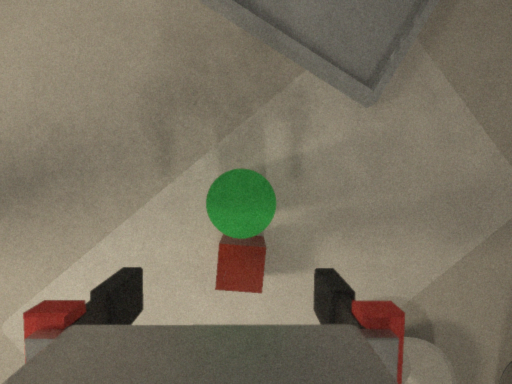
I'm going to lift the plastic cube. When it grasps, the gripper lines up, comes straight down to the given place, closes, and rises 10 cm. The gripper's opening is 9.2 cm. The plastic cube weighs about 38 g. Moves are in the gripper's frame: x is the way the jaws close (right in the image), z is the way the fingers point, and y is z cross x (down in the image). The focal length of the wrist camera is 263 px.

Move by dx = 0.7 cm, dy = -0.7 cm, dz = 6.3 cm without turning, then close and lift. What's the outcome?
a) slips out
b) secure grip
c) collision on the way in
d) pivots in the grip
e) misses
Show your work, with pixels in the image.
Open fingertips: (185, 245) and (302, 246)
Their height above the table: 2.2 cm
Way in: clear.
The fingers overlap it by 1.3 cm from their tips.
Width at the pads: 3.5 cm
Once gripped, the pads press on it head-on.
Weight: about 38 g
Center of mass: (241, 261), 1.3 cm horizontally from the middle of where it's gripped
The pads can hold that.
Answer: b
